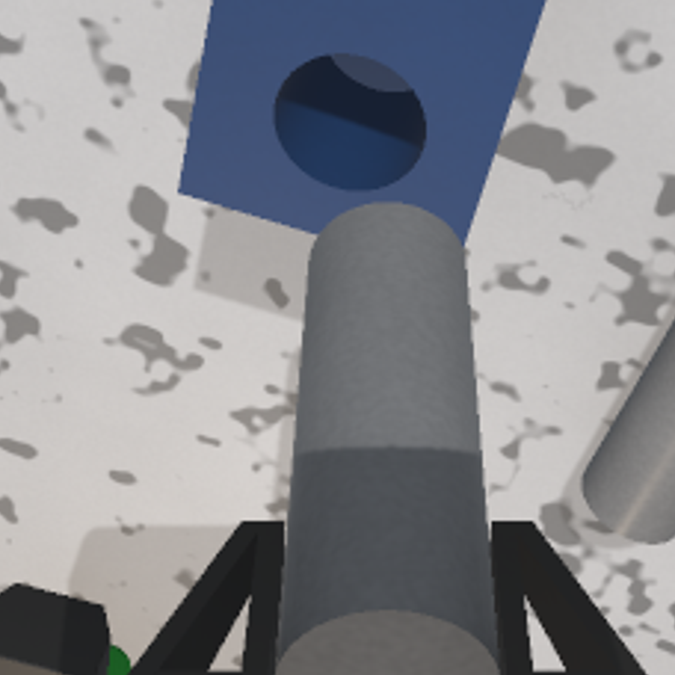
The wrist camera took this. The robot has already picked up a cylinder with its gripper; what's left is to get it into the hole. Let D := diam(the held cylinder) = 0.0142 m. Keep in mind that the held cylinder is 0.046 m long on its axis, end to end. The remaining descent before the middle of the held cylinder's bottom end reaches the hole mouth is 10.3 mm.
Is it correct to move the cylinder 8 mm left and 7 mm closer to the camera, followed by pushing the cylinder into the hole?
Not yet. Swing the cylinder's back end 10° left and 3° farther from the camera, pivoting on its tip. Then make that move, and push it straight in.
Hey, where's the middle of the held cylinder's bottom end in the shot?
x=387, y=269
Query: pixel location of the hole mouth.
x=349, y=124
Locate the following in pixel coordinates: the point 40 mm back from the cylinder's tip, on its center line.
x=387, y=614
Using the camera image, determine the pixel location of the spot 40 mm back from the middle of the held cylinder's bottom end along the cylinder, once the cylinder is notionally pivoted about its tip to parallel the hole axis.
x=280, y=608
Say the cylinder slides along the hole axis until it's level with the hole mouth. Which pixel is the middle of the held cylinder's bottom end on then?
x=406, y=208
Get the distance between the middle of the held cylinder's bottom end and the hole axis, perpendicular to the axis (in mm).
10 mm
